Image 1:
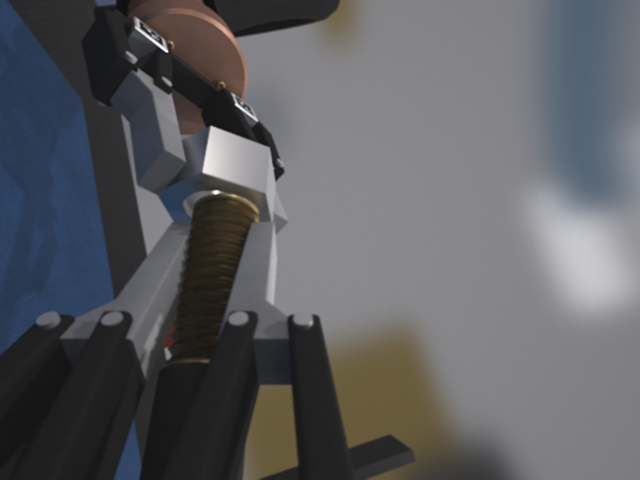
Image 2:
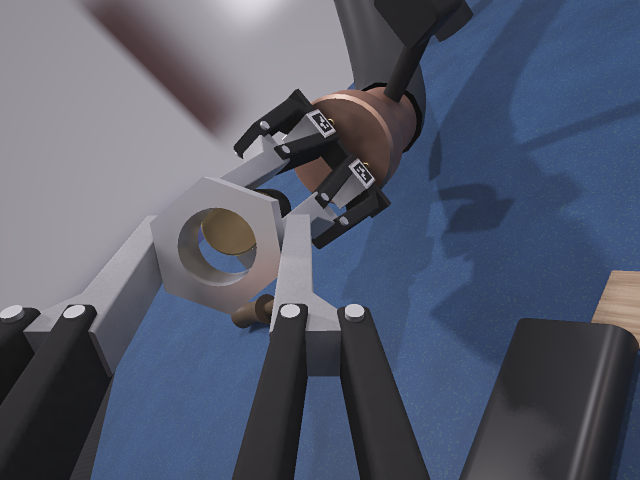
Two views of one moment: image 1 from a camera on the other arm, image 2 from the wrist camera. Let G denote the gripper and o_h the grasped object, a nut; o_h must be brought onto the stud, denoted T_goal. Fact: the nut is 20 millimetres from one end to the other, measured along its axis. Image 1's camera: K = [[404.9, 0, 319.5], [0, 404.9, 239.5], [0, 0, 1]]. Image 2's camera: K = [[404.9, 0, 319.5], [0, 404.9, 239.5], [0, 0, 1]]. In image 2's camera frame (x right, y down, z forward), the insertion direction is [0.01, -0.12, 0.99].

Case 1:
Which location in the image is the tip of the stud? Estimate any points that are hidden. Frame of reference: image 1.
(227, 210)

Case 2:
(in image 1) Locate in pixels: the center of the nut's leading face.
(217, 210)

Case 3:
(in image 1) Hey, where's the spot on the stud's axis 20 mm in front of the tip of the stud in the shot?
(232, 166)

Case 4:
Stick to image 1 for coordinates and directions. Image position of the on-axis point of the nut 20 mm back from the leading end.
(224, 167)

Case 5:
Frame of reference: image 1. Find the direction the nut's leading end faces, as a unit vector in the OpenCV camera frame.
[0.00, 0.88, -0.48]

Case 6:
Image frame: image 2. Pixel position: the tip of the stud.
(231, 224)

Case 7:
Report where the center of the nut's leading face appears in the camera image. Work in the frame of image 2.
(232, 239)

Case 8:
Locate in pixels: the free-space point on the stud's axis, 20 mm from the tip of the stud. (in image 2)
(217, 229)

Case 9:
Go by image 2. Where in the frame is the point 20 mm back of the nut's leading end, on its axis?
(217, 247)

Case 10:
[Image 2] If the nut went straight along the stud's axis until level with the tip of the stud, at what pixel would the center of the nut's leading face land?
(233, 238)

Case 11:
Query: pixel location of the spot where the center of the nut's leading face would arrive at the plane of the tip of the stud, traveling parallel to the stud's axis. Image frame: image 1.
(217, 214)

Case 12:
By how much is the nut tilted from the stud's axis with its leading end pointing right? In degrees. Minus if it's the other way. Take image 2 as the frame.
0

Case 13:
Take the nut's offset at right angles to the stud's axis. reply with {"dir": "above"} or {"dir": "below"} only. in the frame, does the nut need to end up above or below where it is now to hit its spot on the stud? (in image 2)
{"dir": "above"}

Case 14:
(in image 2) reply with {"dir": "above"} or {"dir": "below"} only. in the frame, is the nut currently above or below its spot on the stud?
{"dir": "below"}
